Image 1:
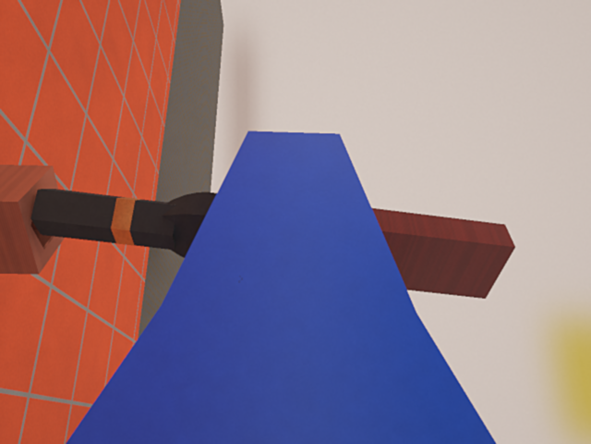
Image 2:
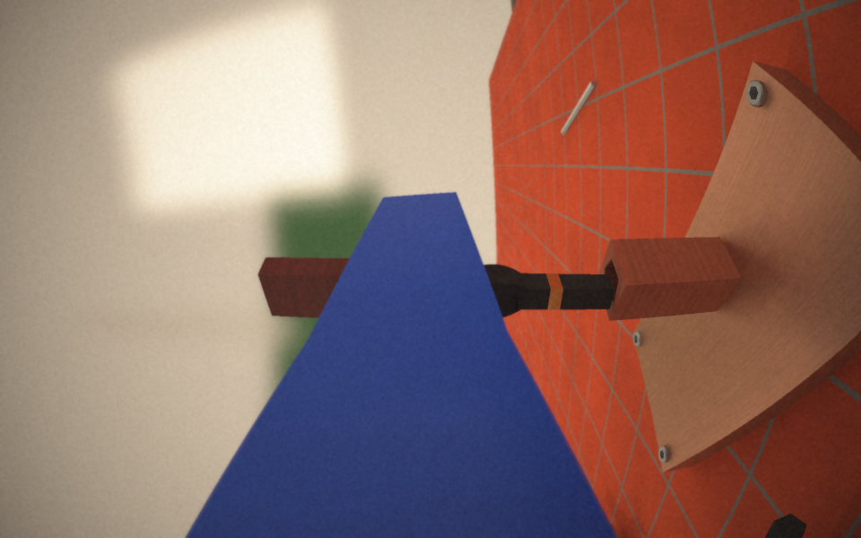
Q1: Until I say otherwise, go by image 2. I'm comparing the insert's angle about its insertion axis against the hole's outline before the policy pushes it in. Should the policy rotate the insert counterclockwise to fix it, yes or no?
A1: No.
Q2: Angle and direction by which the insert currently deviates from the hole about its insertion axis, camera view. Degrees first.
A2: 10° counterclockwise
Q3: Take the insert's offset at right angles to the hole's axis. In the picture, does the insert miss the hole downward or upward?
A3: It misses downward in the picture.
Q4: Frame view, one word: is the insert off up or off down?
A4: down
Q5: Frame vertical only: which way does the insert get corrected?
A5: Toward the top
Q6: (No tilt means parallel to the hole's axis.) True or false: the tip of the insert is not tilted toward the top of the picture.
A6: True
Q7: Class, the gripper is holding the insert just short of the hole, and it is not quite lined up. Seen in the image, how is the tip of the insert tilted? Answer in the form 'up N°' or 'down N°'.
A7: down 3°
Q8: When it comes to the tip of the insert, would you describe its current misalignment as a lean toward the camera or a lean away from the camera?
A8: Away
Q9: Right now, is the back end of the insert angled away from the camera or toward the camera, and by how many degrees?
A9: Toward the camera, 6 degrees
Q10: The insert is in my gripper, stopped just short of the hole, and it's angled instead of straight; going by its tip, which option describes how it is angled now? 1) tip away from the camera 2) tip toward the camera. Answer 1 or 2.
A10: 1
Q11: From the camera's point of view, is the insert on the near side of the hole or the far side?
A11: The far side.
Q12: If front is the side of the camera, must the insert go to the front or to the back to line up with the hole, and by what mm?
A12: To the front, 1.3 mm.
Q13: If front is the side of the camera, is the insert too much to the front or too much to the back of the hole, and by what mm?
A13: Too much to the back, 1.3 mm.
